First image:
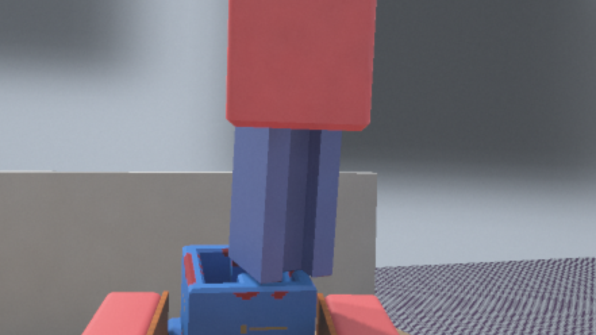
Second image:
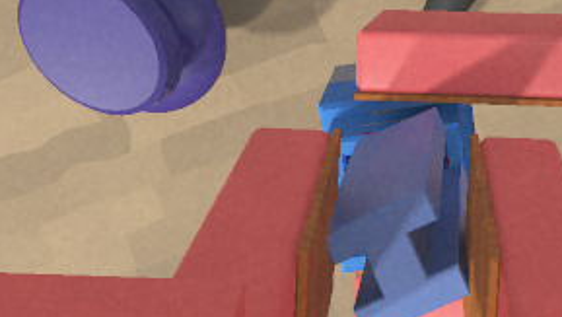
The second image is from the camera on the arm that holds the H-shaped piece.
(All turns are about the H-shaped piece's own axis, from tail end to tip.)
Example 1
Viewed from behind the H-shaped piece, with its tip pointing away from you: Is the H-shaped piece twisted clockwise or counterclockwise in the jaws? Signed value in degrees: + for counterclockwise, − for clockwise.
27
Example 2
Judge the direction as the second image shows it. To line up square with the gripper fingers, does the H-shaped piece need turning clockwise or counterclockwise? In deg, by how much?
27 degrees clockwise
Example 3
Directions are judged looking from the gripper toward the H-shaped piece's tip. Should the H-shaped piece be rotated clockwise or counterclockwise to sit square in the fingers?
clockwise
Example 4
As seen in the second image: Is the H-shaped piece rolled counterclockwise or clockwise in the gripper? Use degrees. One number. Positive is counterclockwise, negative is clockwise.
27
